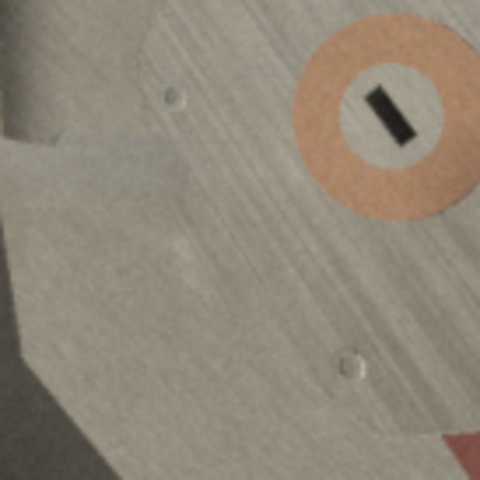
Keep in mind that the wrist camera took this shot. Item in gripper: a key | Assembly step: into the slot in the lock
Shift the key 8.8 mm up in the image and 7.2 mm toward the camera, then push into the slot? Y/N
No. Tilt the key's rear end 3 degrees up in the image and 4 degrees toward the camera, pivoting on its tip. Turn it 4 degrees counterclockwise, as seen from its rear end. Then make that move, and slide it straight in.

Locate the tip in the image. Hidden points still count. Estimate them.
(178,163)

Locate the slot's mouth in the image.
(390,115)

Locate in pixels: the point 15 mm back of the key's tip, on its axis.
(96,165)

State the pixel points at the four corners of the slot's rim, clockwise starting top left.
(362,97), (380,83), (418,135), (400,148)

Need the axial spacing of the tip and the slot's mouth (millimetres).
40.5

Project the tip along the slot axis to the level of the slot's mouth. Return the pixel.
(330,175)
